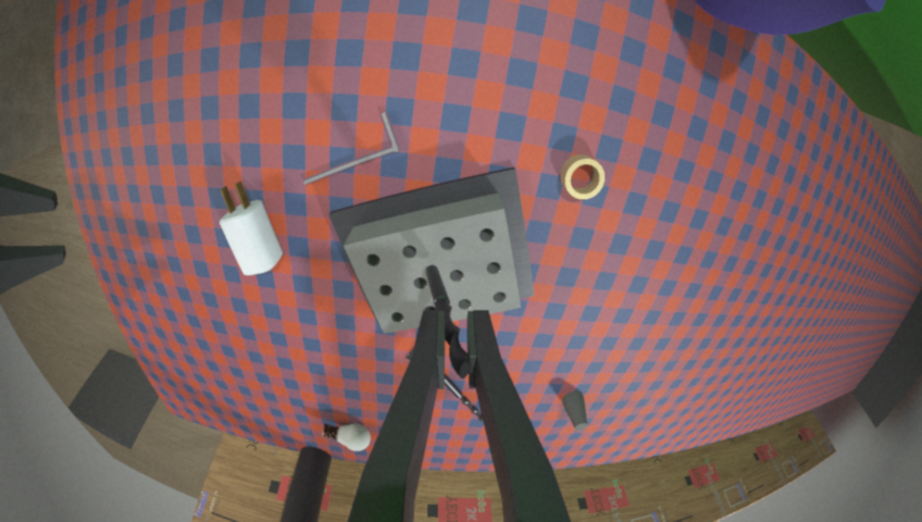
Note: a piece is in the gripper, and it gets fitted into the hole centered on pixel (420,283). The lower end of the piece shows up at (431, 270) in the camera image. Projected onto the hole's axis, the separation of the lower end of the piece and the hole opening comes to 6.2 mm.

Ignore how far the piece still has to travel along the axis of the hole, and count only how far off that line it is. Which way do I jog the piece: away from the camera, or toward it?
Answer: away
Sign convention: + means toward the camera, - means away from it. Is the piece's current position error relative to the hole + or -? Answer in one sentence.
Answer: The error is +.
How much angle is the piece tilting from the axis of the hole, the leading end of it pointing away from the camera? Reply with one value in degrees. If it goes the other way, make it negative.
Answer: +12
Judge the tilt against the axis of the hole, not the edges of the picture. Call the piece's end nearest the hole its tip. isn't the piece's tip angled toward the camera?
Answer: no
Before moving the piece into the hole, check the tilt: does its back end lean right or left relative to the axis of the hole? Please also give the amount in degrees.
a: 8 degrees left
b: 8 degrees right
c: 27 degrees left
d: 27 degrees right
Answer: b
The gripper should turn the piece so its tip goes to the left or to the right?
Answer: So the tip goes to the right.
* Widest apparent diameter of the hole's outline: 14 px
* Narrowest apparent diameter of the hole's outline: 11 px
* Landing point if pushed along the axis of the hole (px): (432, 264)
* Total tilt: 14 degrees
